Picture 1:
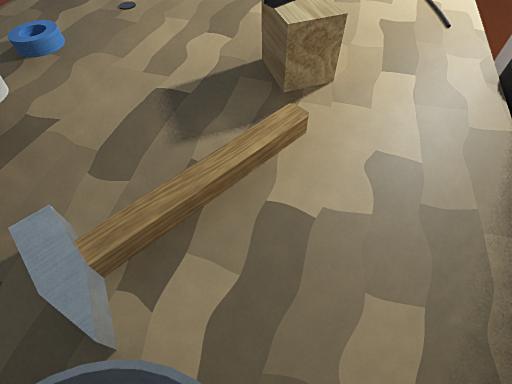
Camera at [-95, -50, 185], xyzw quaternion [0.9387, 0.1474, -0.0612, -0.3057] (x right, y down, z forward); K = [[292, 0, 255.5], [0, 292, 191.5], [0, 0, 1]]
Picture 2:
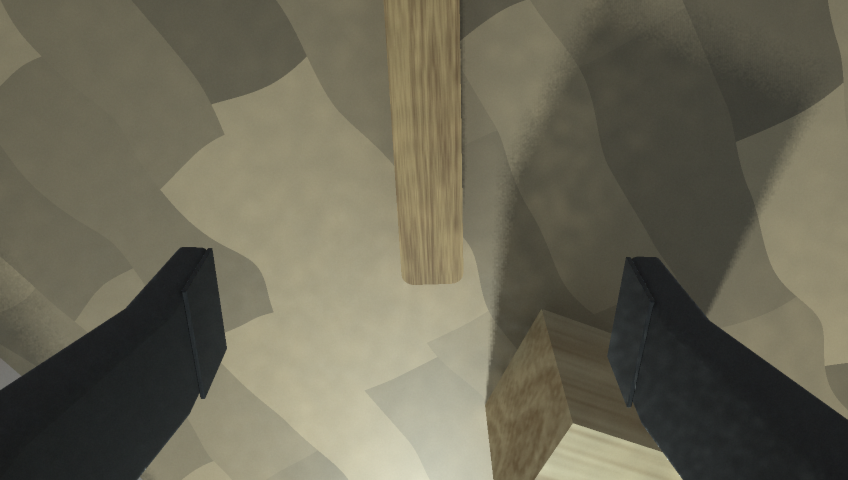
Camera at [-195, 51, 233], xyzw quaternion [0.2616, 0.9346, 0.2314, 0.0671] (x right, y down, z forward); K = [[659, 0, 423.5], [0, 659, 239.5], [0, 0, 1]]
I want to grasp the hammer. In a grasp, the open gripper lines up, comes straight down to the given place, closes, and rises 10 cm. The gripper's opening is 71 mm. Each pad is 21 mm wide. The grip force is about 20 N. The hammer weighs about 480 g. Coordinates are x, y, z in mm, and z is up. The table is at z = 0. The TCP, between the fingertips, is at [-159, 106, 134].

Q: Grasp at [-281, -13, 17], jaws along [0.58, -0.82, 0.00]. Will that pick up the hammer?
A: No
